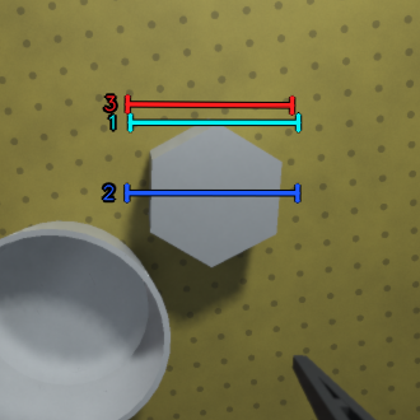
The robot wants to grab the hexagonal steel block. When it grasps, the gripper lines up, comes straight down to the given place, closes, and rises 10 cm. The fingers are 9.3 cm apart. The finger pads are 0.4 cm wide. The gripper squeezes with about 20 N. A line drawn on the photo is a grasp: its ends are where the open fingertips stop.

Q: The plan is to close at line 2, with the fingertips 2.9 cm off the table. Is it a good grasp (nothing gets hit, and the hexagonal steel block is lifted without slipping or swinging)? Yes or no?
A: Yes
